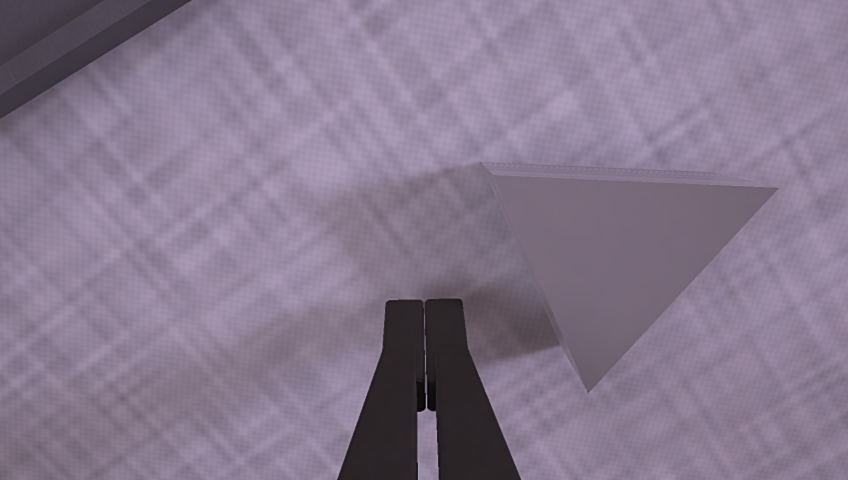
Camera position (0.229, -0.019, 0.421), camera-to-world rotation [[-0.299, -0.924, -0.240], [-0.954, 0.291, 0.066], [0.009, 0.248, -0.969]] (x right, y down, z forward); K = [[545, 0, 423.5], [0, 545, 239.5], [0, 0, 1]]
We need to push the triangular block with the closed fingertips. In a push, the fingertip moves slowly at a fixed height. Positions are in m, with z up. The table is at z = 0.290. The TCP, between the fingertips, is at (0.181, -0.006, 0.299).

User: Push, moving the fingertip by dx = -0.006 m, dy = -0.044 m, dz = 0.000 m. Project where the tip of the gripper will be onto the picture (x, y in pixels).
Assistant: (608, 283)

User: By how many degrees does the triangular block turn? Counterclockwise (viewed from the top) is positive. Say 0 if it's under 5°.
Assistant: 40
